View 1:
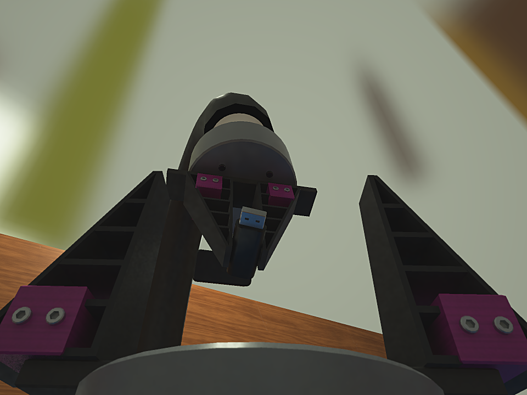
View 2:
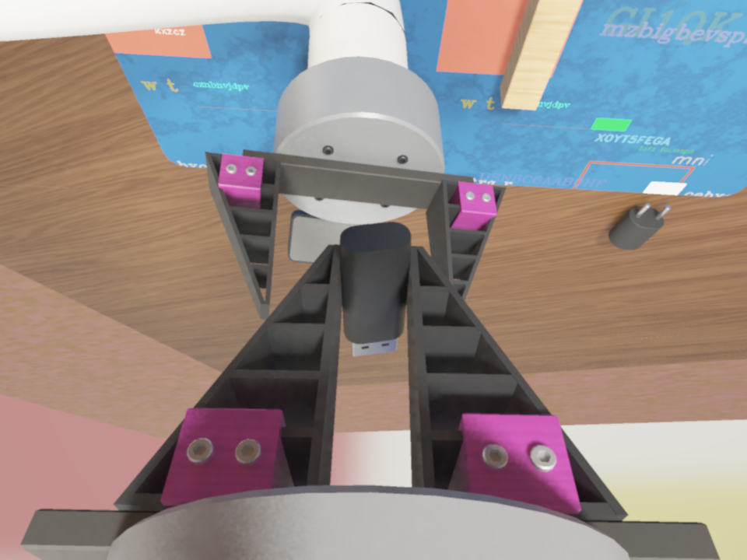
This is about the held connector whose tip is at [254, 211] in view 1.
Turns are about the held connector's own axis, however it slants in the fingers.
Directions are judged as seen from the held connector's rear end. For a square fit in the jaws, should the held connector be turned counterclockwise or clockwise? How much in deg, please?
Clockwise, 11°

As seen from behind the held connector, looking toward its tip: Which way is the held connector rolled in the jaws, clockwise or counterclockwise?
Counterclockwise
